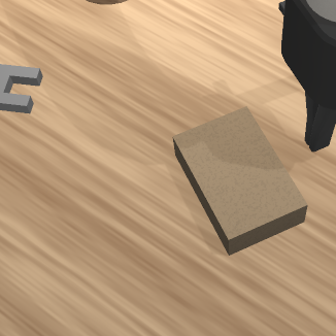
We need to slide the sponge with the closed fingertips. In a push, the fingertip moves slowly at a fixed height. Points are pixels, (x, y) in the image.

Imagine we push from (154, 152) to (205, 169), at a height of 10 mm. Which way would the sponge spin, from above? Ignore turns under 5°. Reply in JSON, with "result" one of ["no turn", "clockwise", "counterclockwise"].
{"result": "clockwise"}
